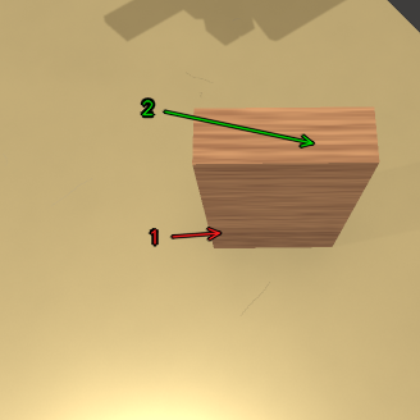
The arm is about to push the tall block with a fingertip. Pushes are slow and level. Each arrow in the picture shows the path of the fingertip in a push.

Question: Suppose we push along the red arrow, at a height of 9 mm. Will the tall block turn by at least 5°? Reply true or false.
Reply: false
